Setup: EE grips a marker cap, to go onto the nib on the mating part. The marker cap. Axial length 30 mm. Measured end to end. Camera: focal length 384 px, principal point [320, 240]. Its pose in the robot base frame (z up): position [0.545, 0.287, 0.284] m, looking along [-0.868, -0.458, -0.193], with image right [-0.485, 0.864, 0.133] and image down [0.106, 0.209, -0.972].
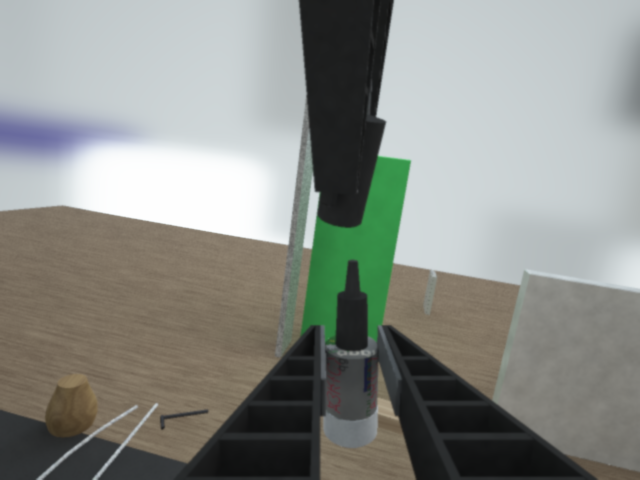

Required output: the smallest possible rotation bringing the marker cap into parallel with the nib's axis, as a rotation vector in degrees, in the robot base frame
[16, -8, -2]
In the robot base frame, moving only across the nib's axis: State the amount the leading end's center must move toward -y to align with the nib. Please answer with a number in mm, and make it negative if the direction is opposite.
-4
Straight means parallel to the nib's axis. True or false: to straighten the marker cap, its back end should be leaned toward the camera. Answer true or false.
false
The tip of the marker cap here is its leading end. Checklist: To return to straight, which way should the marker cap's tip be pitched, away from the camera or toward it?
The tip should be pitched 14° toward the camera.
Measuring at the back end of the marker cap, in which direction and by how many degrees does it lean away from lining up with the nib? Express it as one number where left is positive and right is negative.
-11°
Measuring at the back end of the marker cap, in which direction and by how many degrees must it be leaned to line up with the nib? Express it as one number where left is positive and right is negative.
+11°
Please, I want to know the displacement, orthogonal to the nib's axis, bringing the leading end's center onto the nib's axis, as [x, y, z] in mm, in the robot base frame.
[-1.6, 4.0, 0.6]
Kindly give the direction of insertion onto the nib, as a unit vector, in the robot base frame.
[-0.06, 0.12, -0.99]
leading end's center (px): [339, 218]
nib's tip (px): [352, 260]
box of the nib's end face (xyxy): [347, 259, 358, 262]
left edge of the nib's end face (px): [347, 260]
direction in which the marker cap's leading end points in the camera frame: [-0.17, 0.88, 0.43]
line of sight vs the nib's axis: 76°
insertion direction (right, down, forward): [0.00, 0.98, 0.19]
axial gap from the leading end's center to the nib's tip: 13 mm
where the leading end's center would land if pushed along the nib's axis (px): [338, 260]
